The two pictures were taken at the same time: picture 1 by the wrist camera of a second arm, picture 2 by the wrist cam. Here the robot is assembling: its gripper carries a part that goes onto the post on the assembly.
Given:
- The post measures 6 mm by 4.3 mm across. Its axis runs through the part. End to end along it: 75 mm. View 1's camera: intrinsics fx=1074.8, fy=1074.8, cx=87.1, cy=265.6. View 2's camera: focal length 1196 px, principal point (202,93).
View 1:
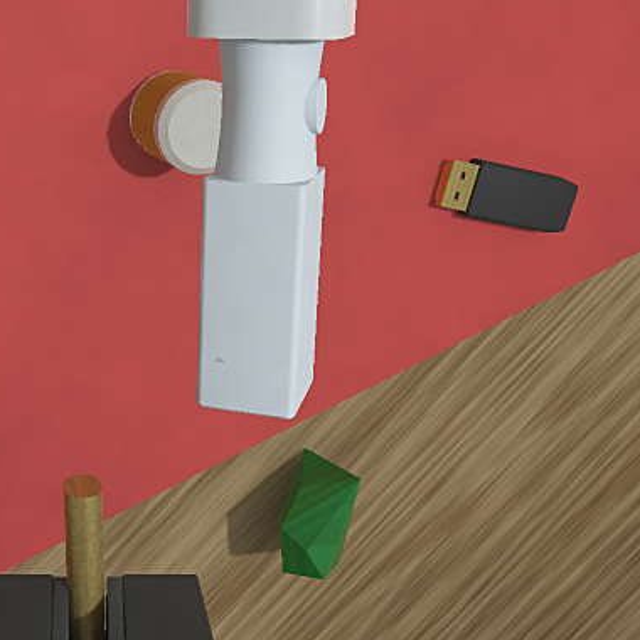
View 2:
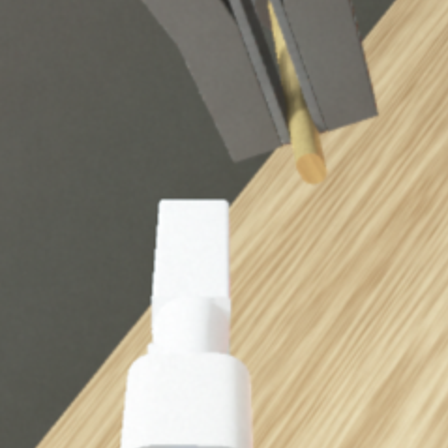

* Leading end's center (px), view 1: (256,393)
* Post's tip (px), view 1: (82,486)
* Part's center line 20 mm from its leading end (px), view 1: (263,215)
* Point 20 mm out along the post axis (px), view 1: (77,320)
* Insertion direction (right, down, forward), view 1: [0.03, 0.97, 0.26]
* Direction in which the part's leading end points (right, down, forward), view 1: [0.00, 0.97, 0.26]
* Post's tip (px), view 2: (311,168)
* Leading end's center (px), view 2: (194,232)
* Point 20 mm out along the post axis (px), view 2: (324,236)
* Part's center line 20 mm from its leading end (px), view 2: (192,311)
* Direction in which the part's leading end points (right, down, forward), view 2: [0.01, -0.45, 0.89]
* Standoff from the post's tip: 11.9 mm
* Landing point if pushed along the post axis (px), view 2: (194,193)
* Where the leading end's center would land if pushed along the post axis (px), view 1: (254,492)
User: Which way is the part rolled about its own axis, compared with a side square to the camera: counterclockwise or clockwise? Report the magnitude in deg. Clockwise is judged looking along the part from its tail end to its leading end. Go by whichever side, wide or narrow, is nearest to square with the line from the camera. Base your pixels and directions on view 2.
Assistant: 1° counterclockwise
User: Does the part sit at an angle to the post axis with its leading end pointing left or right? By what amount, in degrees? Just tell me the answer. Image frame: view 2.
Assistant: 1° right
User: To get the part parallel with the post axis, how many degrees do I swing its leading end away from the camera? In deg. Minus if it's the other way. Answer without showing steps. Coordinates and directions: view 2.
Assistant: 0
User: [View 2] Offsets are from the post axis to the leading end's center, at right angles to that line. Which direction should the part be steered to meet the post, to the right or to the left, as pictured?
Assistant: It should be steered to the right.
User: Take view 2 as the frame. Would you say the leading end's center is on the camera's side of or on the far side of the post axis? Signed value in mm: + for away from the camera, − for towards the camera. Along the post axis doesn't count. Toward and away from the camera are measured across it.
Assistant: +2.4
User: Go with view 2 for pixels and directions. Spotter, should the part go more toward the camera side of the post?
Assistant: Yes
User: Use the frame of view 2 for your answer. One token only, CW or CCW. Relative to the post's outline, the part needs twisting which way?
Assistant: CCW
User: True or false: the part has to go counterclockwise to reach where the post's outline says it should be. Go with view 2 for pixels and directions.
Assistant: True.
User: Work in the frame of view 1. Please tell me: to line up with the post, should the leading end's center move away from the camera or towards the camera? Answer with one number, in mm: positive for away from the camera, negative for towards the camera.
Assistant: +1.4
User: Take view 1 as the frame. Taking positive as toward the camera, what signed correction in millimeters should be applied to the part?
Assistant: -1.4 mm
